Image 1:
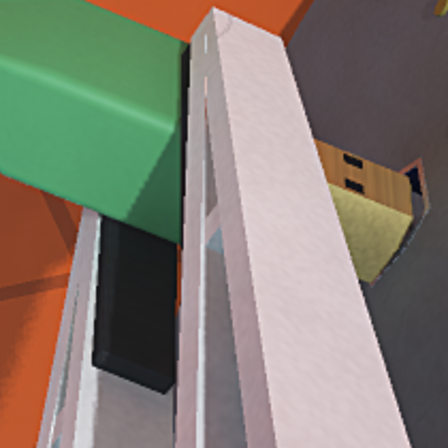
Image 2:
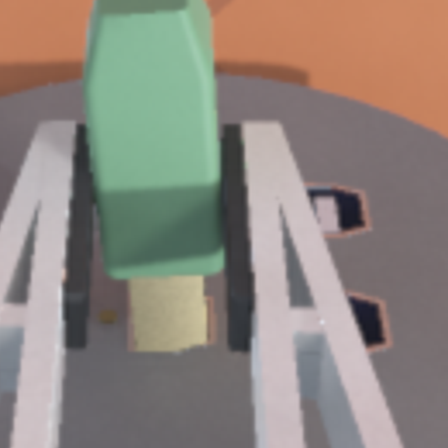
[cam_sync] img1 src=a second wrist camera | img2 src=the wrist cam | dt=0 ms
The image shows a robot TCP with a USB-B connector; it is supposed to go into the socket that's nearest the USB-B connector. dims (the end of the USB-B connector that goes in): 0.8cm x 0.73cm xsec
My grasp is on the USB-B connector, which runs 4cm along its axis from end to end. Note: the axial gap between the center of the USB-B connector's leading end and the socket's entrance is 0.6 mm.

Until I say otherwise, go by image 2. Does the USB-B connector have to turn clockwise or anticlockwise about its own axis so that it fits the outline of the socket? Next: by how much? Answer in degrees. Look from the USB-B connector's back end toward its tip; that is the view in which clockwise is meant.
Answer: 0°
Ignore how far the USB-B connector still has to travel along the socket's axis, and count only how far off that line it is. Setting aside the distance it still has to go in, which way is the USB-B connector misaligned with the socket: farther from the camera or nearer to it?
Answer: Nearer
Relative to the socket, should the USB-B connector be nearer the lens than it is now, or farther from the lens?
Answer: Farther
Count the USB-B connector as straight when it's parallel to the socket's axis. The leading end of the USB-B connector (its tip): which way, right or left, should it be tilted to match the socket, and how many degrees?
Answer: Left, 4°
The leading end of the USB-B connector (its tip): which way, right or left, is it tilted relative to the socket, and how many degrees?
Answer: Right, 4°
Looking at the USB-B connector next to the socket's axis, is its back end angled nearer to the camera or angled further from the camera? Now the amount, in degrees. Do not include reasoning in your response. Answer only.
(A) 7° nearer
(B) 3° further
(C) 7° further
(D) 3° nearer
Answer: B
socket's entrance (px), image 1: (395, 216)
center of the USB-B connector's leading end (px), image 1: (391, 226)
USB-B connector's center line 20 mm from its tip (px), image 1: (184, 143)
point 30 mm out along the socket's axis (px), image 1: (95, 82)
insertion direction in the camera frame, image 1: [0.90, 0.39, 0.19]
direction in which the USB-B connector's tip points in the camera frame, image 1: [0.92, 0.37, 0.10]
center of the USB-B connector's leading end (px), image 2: (171, 327)
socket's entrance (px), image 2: (171, 319)
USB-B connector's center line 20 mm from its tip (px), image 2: (158, 171)
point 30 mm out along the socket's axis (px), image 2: (174, 87)
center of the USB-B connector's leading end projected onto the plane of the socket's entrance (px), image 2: (171, 331)
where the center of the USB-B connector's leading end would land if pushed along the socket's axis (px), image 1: (397, 229)
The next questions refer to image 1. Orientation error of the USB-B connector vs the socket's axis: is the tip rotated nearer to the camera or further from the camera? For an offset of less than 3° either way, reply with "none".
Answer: nearer
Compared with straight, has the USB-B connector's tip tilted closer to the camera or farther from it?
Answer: Closer to the camera.
